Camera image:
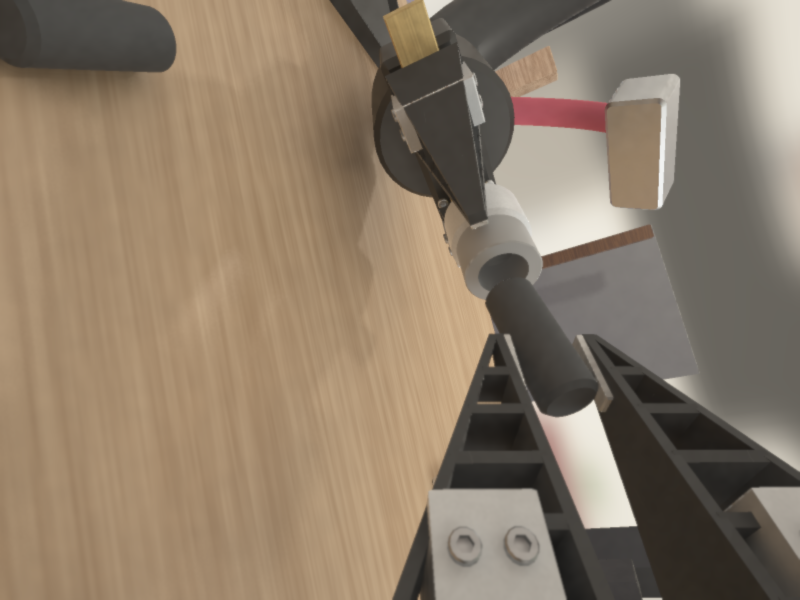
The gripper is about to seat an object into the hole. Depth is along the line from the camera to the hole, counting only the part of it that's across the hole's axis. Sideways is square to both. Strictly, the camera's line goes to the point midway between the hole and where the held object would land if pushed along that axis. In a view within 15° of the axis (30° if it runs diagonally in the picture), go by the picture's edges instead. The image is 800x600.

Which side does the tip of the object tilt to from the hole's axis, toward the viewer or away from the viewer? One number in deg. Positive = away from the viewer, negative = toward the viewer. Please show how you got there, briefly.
If it were straight, the object would be seen about 46° from end-on
It's seen about 50° from end-on
Its back end leans 50 - 46 = 4° away from the viewer, so its tip points toward the viewer
Final answer: -4
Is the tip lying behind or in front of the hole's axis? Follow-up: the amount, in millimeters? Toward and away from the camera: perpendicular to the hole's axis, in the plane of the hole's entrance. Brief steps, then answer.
Tip at (507, 293), hole at (503, 273)
Gap along the axis ≈ 6.7 mm
Pushed straight in, it lands at (501, 279)
Its miss has a component of 4.4 px away from the viewer
Scale that way ≈ 2.34 px/mm
Offset = 4.4 / 2.34 = 1.9 mm
Final answer: 1.9 mm behind
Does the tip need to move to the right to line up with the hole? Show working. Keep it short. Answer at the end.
Tip at (507, 293), hole at (503, 273)
Gap along the axis ≈ 6.7 mm
Pushed straight in, it lands at (501, 279)
Its miss has a component of 3.8 px to the left
Scale that way ≈ 3.34 px/mm
Offset = 3.8 / 3.34 = 1.1 mm
Final answer: Yes
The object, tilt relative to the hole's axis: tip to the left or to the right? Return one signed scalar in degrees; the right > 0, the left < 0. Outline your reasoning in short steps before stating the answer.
Tip at (507, 293)
30 mm back along its center line: (554, 373)
If it were straight, that would be at (538, 375)
The difference has a component of 15.2 px to the right
At about 4.19 px/mm, that's 15.2 / 4.19 = 3.6 mm
Its back end leans asin(3.6 / 30) = 7° that way, so its tip points to the left
Final answer: -7
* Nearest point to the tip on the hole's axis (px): (509, 288)
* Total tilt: 8°
